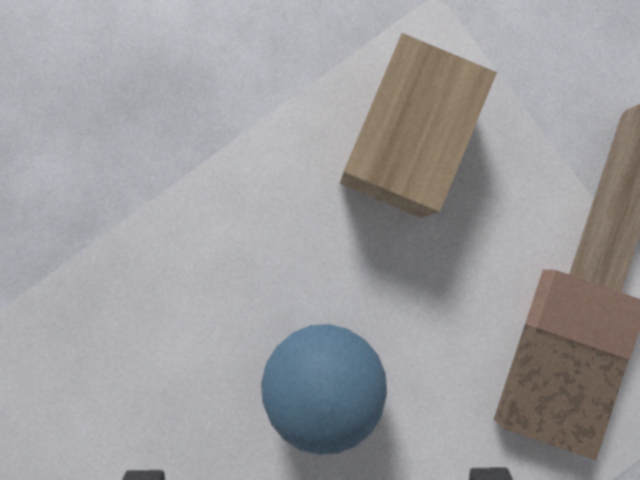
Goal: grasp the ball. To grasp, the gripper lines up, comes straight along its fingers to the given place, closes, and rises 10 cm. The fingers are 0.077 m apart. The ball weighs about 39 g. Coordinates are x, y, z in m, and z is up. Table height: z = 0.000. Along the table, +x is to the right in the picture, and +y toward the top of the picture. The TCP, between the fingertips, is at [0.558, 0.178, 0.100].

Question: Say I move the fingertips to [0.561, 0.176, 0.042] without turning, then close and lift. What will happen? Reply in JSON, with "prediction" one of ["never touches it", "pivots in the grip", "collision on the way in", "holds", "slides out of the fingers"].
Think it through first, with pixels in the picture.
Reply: Open fingertips: [221, 415] and [431, 414]
Their height above the table: 0.042 m
Way in: clear.
The fingers overlap it by 0.007 m from their tips.
They meet a corner or a slope.
That's too steep for friction to hold.
Answer: {"prediction": "slides out of the fingers"}
